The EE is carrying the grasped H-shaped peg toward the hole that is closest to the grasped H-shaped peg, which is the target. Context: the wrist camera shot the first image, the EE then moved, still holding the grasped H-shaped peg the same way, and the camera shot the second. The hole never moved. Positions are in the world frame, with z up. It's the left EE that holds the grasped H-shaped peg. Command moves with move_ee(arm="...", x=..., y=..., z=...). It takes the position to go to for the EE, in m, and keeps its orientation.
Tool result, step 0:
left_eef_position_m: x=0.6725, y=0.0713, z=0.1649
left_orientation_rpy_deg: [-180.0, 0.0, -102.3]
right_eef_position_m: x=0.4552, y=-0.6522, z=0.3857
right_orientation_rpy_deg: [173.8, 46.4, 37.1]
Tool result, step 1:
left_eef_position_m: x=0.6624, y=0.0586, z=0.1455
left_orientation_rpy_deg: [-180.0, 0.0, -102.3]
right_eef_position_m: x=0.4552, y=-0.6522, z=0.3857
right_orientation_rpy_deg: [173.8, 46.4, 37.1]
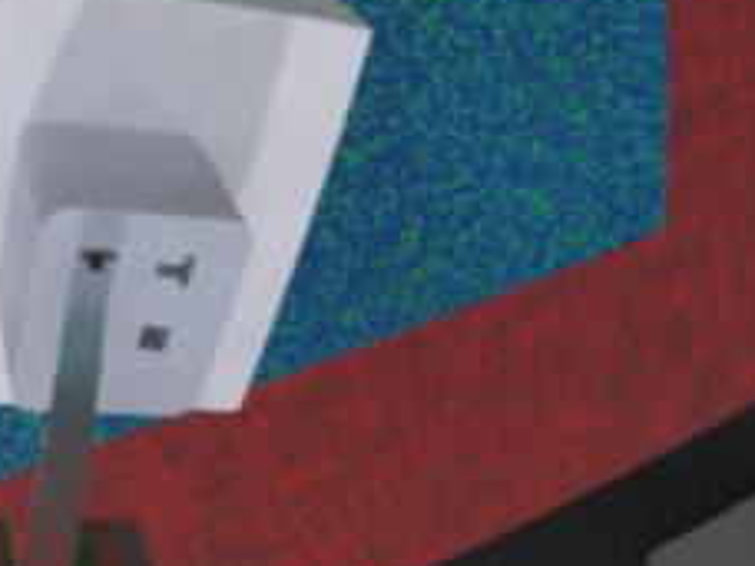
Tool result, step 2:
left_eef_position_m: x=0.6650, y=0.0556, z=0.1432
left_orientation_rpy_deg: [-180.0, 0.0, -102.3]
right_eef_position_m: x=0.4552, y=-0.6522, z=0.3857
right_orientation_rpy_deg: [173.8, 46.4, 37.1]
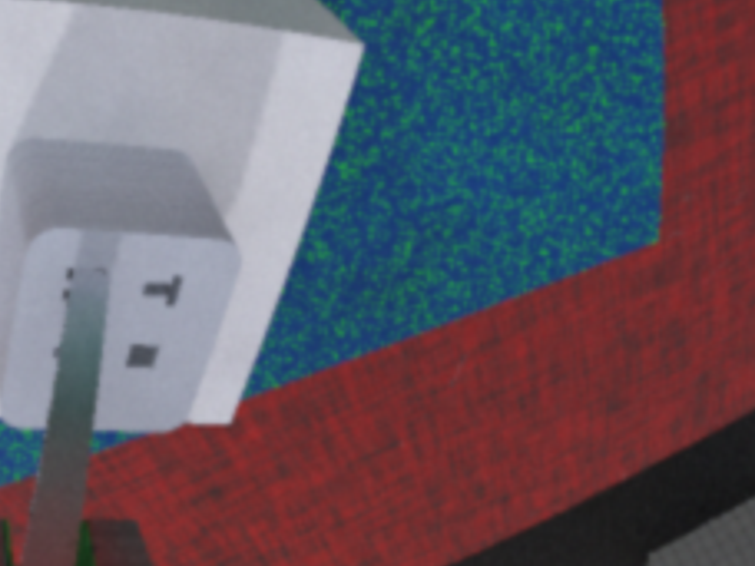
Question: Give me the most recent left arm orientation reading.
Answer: [-180.0, 0.0, -102.3]

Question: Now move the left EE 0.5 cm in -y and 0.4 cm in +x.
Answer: move_ee(arm="left", x=0.6690, y=0.0506, z=0.1432)

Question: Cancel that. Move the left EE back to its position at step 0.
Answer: move_ee(arm="left", x=0.6725, y=0.0713, z=0.1649)

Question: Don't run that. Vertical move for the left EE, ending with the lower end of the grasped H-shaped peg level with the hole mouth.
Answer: move_ee(arm="left", x=0.6650, y=0.0556, z=0.1421)
